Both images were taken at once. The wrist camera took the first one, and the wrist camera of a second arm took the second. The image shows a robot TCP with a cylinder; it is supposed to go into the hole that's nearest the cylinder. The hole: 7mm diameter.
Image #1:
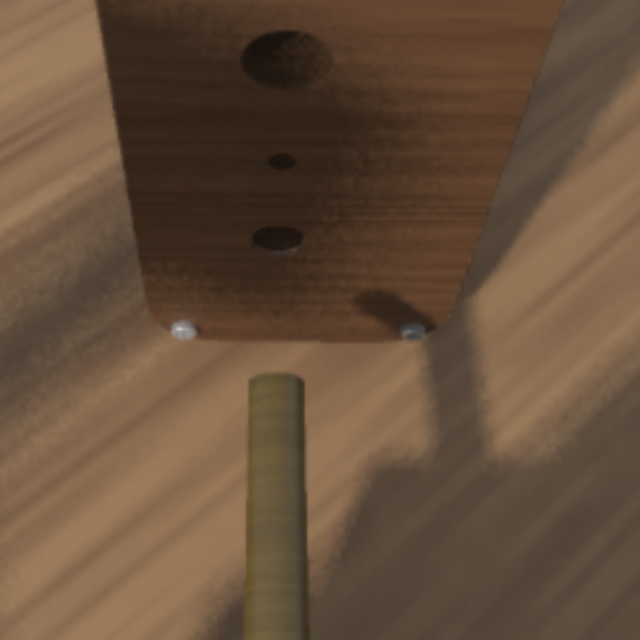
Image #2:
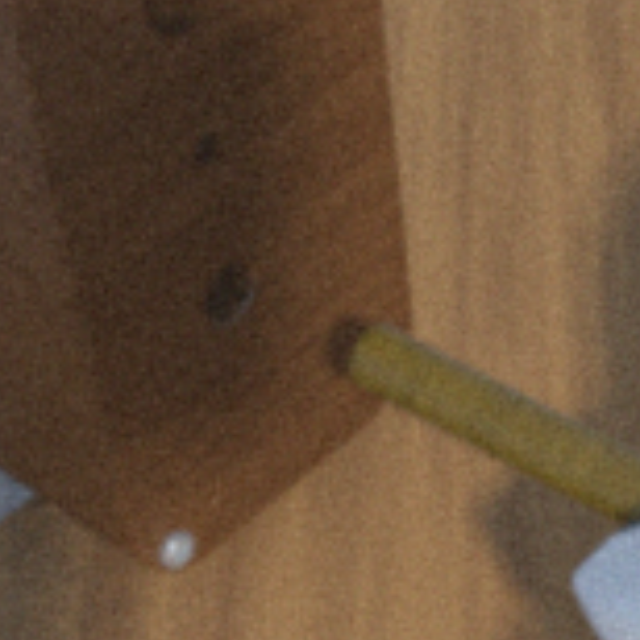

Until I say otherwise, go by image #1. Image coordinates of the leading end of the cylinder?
(276, 383)
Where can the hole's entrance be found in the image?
(277, 240)
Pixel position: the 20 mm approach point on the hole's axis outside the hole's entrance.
(277, 383)
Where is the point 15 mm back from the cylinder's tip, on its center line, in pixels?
(276, 512)
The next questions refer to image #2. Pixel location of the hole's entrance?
(230, 294)
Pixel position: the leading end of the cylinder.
(373, 355)
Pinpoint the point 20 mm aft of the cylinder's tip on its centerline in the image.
(529, 436)
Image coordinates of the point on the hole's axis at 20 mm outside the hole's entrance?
(370, 368)
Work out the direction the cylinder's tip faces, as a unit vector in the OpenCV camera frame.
[-0.75, -0.35, 0.56]
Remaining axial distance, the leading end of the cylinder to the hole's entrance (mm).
20.9 mm
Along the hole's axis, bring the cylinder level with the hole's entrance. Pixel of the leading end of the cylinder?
(226, 277)
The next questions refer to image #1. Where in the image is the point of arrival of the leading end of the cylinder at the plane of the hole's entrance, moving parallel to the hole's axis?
(276, 231)
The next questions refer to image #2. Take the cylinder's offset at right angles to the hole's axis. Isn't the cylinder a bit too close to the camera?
Yes
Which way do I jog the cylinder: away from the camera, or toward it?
away
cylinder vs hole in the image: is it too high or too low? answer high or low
high
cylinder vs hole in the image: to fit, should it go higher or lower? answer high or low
low
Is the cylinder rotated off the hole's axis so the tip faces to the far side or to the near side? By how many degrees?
0 deg
